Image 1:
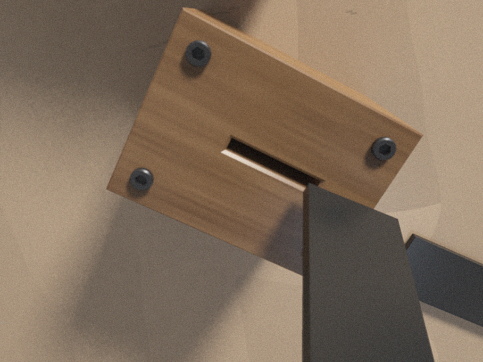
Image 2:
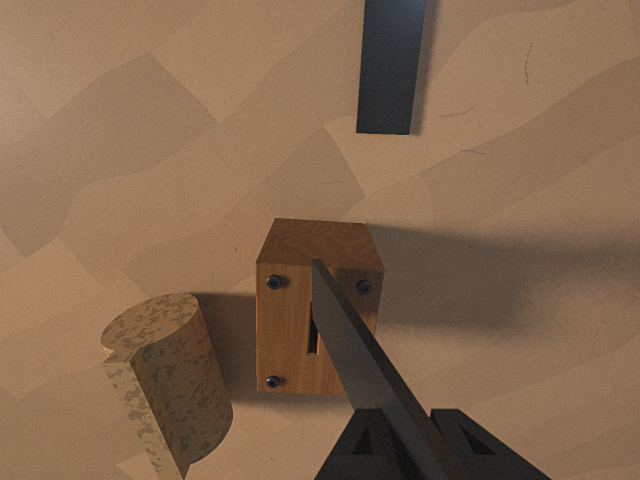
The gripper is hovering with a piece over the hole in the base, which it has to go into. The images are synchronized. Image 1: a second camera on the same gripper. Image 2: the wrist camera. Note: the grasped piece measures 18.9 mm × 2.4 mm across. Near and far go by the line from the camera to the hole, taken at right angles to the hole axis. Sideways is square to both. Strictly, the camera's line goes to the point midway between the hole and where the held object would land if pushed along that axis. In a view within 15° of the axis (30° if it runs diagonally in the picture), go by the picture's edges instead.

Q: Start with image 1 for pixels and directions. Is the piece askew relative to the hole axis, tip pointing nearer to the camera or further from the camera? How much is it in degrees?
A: 12 degrees nearer
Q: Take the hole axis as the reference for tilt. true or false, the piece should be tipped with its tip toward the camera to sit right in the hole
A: false
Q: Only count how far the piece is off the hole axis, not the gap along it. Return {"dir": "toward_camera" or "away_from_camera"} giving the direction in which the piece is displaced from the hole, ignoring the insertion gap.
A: {"dir": "away_from_camera"}
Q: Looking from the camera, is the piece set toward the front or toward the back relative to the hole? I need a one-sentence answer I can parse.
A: It is set toward the back.
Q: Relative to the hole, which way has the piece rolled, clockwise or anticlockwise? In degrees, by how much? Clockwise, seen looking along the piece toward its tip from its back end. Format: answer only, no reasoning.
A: 4 degrees anticlockwise
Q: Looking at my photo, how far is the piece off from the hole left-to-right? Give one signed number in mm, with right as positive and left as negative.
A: +10.7 mm
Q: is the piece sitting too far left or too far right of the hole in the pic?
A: too far right
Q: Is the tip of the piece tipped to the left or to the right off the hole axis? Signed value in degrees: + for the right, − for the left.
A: 12
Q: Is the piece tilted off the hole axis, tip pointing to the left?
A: No
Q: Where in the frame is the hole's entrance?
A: (274, 166)
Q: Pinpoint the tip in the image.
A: (350, 204)
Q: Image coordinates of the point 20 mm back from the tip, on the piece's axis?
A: (361, 289)
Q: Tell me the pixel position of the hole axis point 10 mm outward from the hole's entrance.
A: (278, 186)
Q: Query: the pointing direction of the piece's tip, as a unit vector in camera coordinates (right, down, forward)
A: [0.11, -0.59, 0.80]
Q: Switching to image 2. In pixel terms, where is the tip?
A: (315, 288)
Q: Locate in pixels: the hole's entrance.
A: (314, 329)
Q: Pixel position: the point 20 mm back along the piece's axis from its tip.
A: (340, 334)
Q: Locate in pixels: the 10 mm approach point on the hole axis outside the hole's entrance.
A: (313, 353)
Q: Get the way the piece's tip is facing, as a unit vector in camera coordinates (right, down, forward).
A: [-0.30, -0.34, 0.89]
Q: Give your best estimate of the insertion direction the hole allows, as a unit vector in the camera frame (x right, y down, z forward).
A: [0.00, -0.35, 0.94]
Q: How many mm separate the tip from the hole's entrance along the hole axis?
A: 2.3 mm
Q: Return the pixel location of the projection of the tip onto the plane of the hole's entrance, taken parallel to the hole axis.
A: (315, 284)
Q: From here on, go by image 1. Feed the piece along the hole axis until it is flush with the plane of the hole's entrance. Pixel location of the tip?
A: (348, 199)
